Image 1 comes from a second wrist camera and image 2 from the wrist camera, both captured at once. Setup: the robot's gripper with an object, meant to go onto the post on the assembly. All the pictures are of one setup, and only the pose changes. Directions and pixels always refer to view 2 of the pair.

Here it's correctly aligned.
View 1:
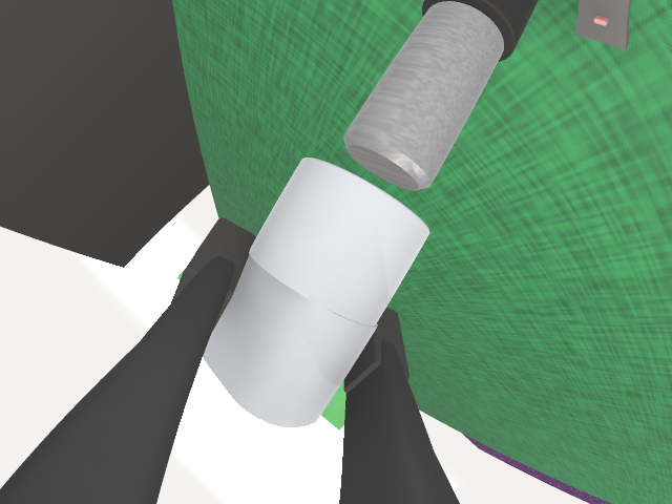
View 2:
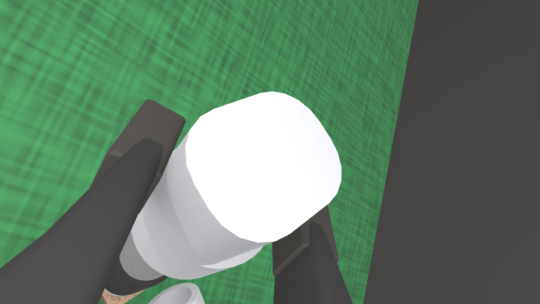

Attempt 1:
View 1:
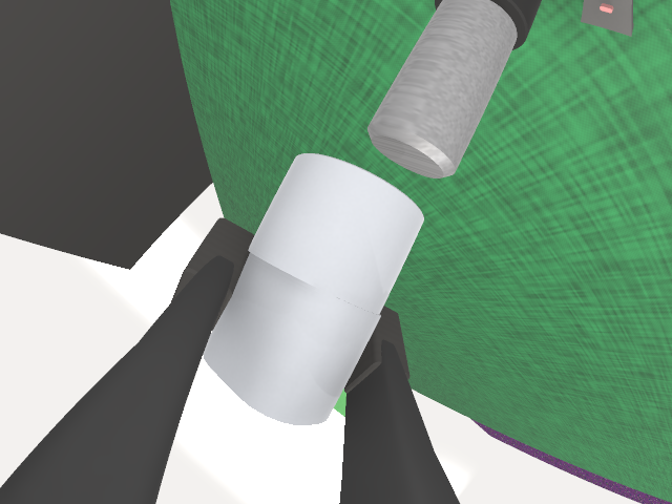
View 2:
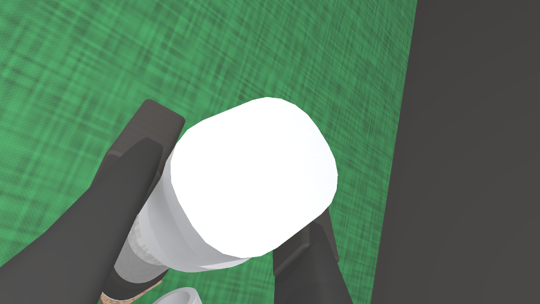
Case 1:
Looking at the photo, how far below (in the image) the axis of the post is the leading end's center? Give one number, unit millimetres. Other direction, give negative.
-1.5
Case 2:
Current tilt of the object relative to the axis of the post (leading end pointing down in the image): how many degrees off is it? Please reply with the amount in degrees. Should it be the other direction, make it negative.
-7
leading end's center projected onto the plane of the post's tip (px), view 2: (184, 226)
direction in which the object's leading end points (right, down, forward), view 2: [-0.44, 0.33, 0.83]
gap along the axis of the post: 12.0 mm

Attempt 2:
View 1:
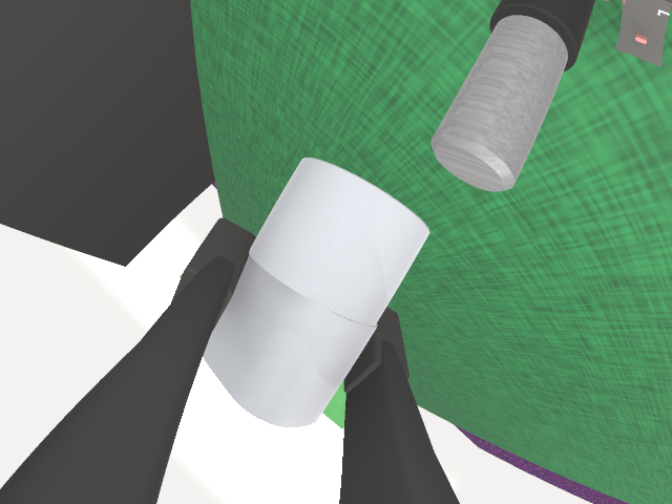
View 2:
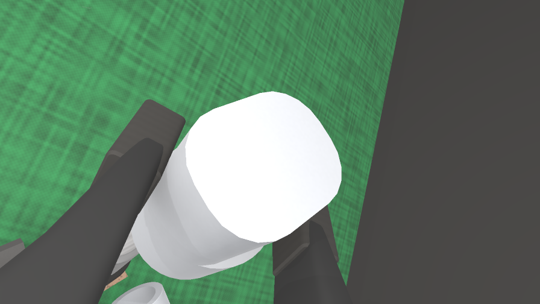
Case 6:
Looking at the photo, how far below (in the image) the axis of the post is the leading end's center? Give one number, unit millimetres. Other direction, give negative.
0.7
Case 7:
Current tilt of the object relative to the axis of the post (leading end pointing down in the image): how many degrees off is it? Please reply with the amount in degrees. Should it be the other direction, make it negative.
0
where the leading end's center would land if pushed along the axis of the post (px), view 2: (171, 235)
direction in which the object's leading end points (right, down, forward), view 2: [-0.50, 0.40, 0.77]
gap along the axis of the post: 18.8 mm

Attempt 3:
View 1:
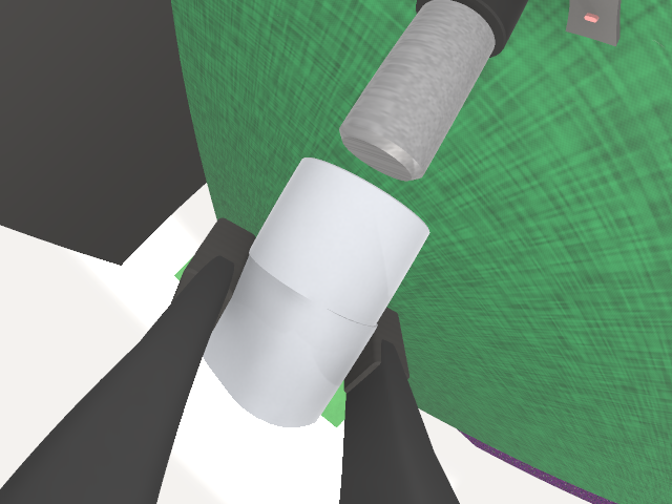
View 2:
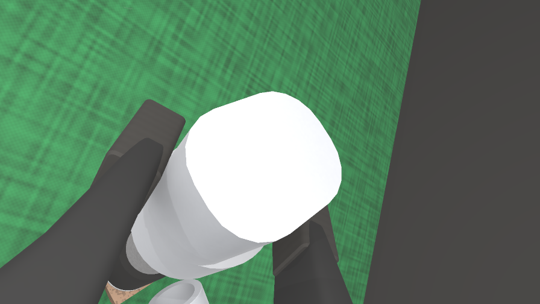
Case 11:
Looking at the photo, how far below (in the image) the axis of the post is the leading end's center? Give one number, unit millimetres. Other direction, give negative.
2.8
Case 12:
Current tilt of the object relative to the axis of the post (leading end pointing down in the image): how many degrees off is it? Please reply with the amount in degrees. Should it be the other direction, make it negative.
0
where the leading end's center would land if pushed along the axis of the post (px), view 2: (179, 228)
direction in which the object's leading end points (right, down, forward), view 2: [-0.50, 0.40, 0.77]
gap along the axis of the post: 9.4 mm

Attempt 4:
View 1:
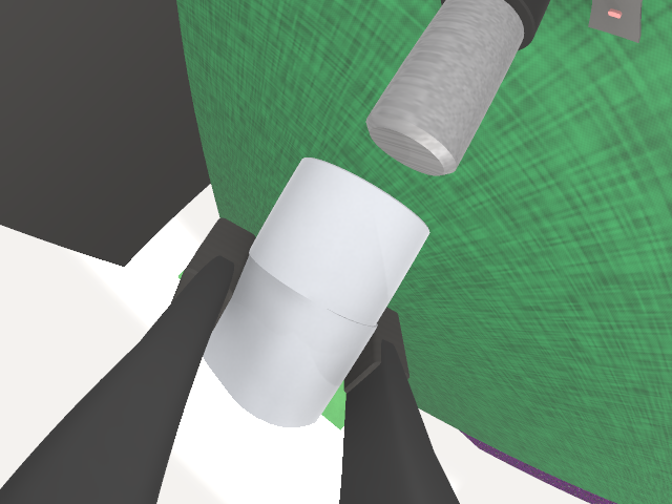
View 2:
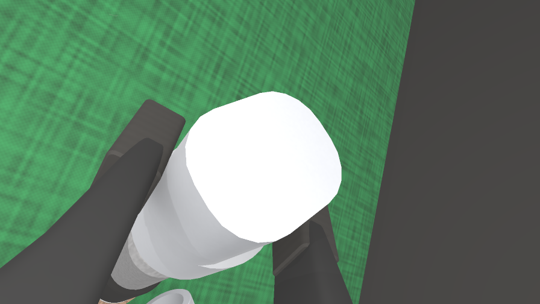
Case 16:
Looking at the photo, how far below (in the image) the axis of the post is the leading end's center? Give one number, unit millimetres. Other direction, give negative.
-3.1
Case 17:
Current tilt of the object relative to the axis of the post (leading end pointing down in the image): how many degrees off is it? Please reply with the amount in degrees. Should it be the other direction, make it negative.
0
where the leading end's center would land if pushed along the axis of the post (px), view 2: (176, 231)
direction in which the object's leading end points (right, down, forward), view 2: [-0.50, 0.40, 0.77]
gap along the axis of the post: 12.7 mm

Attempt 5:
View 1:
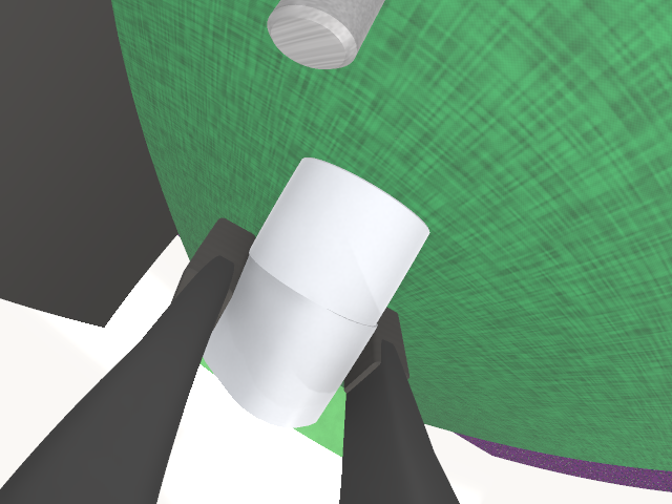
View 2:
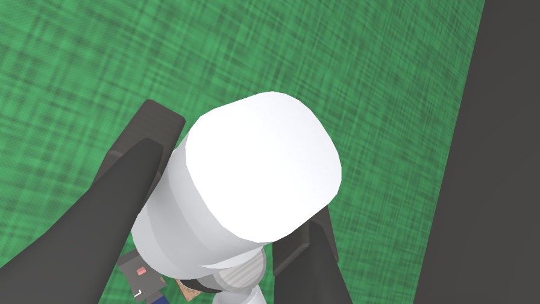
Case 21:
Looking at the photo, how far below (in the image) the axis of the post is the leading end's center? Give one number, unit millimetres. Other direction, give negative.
-10.2
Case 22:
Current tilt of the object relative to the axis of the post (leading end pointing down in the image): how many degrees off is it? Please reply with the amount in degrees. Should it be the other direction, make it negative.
7
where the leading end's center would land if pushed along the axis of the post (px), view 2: (177, 232)
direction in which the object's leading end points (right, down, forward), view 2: [-0.50, 0.40, 0.77]
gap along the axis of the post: 27.6 mm
